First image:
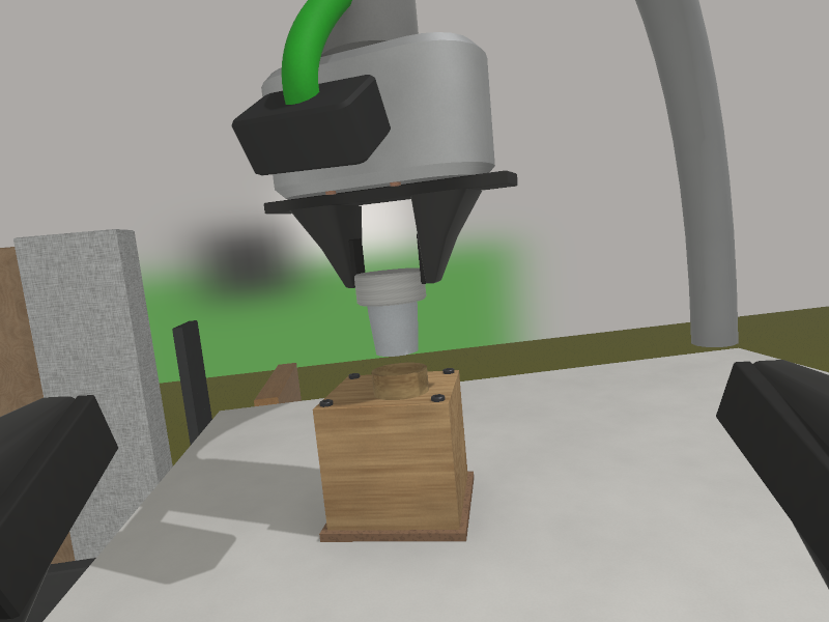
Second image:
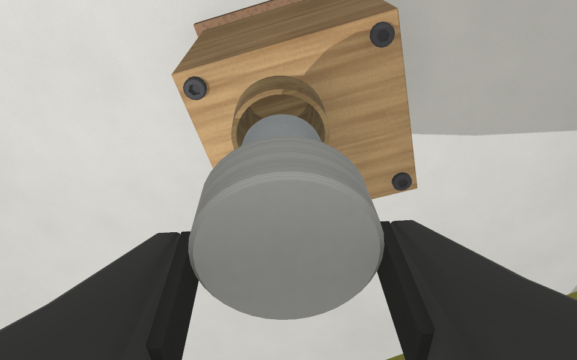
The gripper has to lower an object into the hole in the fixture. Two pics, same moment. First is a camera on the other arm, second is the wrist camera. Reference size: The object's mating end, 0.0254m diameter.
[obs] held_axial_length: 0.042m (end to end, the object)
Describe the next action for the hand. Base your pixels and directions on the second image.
It's lined up and straight, so push it straight in.
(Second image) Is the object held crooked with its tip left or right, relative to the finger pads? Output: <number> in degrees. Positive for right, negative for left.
0
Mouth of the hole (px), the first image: (399, 369)
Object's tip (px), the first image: (397, 351)
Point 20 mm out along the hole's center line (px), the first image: (395, 331)
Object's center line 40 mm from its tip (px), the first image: (389, 274)
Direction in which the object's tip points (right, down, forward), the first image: [0.09, 0.99, 0.14]
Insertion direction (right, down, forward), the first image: [0.09, 0.99, 0.13]
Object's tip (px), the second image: (281, 151)
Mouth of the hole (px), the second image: (280, 136)
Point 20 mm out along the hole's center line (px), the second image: (282, 172)
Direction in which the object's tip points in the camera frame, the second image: [-0.04, -0.53, 0.85]
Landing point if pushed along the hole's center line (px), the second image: (281, 136)
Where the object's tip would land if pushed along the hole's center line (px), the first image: (398, 369)
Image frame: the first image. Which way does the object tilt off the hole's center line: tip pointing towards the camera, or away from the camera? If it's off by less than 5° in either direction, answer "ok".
ok
